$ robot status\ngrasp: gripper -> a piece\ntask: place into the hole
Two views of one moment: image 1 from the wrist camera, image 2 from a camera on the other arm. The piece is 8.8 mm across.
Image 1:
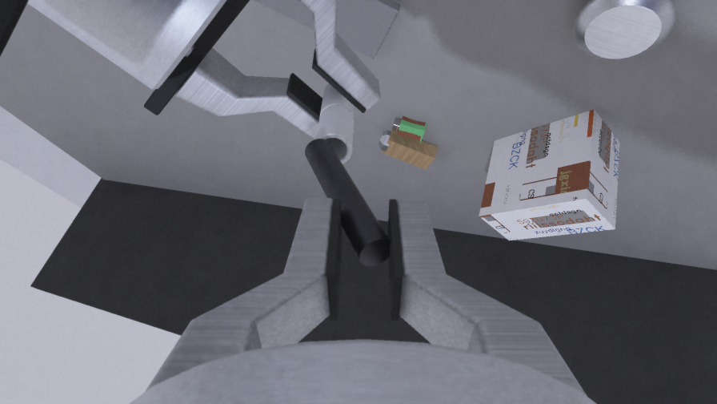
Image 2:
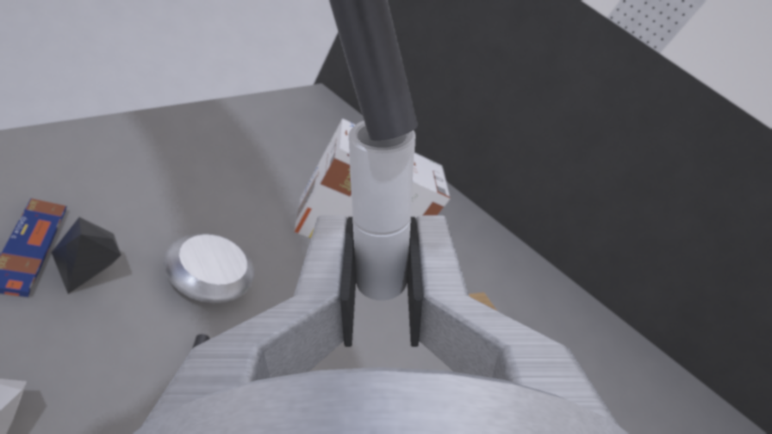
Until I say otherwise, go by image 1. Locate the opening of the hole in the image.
[333, 150]
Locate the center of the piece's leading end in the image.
[318, 150]
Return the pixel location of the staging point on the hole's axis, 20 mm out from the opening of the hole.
[329, 187]
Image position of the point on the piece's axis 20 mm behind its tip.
[338, 186]
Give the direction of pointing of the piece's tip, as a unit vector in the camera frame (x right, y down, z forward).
[-0.36, -0.59, 0.72]
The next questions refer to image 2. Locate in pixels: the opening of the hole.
[381, 133]
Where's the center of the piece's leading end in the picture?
[393, 131]
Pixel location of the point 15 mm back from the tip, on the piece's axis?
[369, 42]
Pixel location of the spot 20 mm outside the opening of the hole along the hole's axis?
[382, 22]
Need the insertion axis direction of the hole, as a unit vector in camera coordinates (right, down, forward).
[-0.01, 0.75, 0.66]
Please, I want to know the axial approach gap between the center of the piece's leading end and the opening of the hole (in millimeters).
3.2
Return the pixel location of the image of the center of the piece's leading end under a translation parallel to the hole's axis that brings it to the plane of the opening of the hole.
[392, 146]
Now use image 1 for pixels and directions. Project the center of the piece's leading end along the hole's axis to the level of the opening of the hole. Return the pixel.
[318, 145]
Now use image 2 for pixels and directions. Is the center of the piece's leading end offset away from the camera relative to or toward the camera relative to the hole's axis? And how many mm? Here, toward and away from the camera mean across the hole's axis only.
4.6 mm toward
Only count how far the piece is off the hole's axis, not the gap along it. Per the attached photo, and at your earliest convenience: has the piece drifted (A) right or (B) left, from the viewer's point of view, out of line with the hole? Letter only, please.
A
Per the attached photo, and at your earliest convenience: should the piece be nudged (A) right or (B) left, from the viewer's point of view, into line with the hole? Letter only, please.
B
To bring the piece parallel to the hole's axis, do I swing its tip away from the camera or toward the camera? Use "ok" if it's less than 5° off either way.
away
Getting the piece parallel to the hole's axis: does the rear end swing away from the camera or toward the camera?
toward
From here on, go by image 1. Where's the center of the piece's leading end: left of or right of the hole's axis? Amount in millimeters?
4.9 mm left
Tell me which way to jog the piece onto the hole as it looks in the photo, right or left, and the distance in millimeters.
Right, 4.9 millimeters
